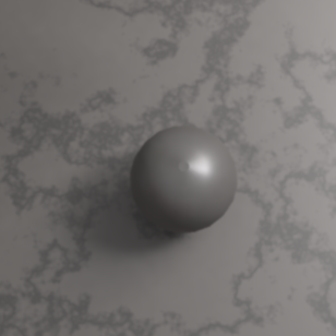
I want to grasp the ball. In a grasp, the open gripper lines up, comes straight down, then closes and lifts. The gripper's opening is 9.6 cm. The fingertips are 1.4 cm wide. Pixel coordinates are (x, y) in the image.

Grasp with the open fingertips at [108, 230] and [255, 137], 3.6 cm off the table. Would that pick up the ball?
Yes.
